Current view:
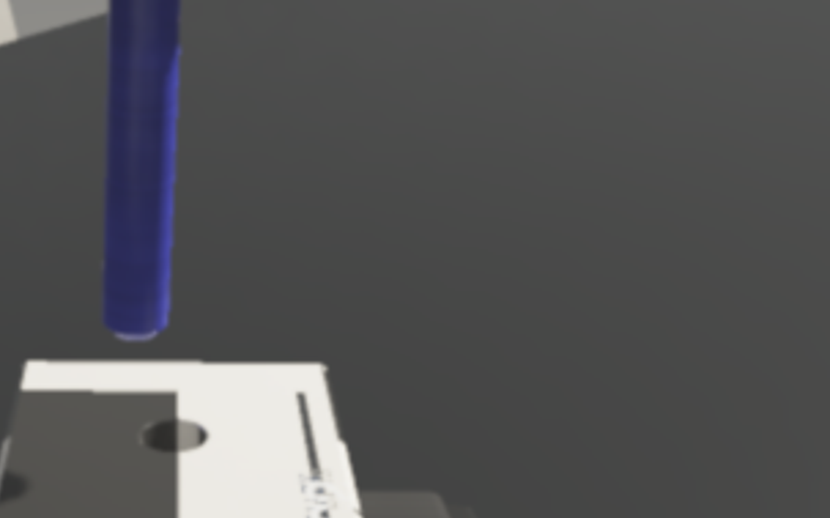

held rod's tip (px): (134, 329)
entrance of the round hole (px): (174, 435)
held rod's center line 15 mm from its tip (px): (139, 158)
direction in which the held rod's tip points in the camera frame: [-0.03, 0.88, 0.48]
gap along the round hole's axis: 11.1 mm
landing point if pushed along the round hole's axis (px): (134, 449)
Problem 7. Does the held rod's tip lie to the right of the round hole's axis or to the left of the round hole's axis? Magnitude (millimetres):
left, 3.3 mm
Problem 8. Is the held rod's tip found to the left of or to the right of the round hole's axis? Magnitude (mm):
left, 3.3 mm
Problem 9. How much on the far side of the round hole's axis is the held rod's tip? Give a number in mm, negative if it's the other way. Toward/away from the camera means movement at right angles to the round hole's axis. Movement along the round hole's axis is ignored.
-2.5
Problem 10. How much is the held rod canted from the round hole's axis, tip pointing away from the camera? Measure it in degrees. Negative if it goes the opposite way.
6
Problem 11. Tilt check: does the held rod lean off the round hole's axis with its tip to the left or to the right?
left
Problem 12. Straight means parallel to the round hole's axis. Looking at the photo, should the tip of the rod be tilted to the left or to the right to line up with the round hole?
To the right.
